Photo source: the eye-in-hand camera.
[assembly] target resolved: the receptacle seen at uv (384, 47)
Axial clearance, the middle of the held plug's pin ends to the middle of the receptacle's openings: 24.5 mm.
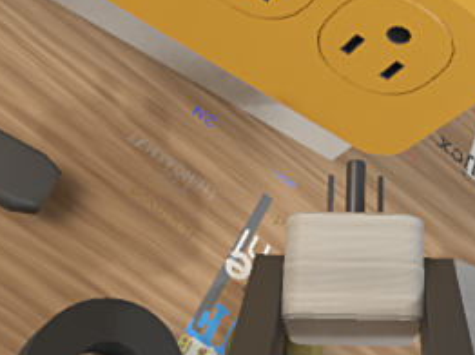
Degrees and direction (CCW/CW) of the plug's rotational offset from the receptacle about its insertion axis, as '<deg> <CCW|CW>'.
34 CCW
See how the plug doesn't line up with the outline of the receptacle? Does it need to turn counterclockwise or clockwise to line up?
clockwise
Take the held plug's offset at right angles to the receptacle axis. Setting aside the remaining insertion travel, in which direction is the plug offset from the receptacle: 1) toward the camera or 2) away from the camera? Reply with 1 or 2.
2
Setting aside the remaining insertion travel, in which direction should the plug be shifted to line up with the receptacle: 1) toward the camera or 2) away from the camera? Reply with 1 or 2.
1
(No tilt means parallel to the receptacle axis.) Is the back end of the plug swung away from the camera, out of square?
Yes
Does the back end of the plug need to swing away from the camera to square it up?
No
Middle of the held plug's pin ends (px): [356, 171]
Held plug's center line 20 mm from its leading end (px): [354, 247]
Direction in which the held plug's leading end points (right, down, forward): [0.02, -0.91, 0.41]
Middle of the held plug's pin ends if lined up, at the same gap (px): [367, 121]
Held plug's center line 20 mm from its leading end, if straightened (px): [340, 238]
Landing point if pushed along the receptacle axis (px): [372, 100]
